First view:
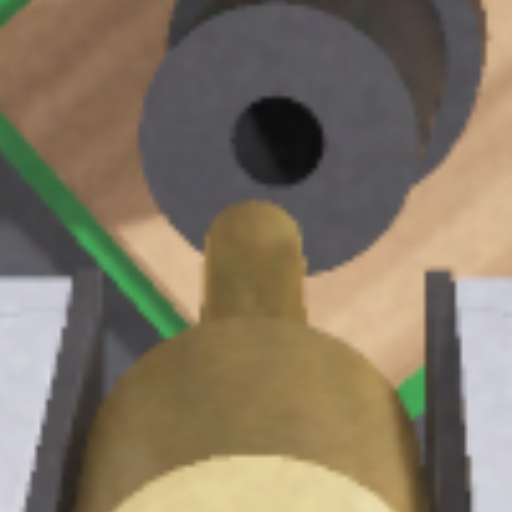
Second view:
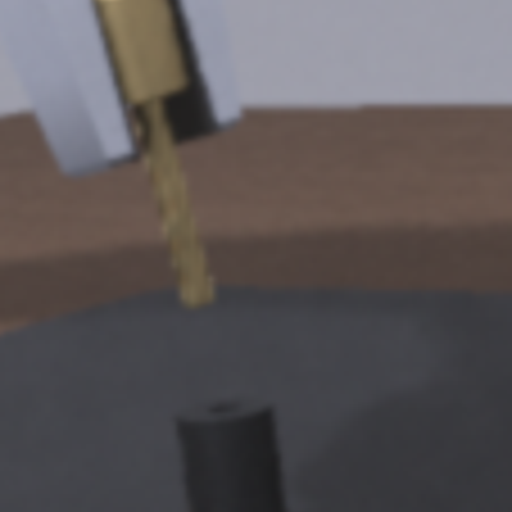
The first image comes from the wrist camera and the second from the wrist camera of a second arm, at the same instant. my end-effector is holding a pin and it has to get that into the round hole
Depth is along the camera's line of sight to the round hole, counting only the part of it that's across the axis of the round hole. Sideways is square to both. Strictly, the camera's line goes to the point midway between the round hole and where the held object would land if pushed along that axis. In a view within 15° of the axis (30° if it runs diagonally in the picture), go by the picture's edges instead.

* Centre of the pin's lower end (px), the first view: [253, 246]
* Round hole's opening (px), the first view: [277, 141]
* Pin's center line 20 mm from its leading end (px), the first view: [253, 381]
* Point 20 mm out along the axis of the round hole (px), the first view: [222, 243]
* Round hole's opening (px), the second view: [223, 408]
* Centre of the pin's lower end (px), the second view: [200, 303]
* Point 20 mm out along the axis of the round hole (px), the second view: [205, 277]
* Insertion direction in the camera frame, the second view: [0.14, 0.94, 0.30]
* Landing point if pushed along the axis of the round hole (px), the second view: [214, 409]
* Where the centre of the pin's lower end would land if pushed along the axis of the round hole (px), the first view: [295, 163]
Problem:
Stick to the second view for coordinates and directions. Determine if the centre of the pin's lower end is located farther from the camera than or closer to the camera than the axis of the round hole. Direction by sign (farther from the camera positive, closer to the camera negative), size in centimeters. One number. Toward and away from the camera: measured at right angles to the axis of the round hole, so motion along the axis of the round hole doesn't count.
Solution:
0.05
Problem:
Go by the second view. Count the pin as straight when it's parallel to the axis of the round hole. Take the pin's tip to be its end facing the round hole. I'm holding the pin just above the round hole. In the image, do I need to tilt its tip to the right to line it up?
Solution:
No
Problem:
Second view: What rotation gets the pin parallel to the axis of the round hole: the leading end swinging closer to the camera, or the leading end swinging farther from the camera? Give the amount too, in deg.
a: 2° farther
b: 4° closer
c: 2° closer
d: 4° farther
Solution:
b
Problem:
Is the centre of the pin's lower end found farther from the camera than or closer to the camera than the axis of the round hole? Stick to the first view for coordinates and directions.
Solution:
Farther
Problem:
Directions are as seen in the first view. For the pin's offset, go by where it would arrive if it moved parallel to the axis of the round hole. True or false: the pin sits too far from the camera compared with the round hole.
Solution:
True
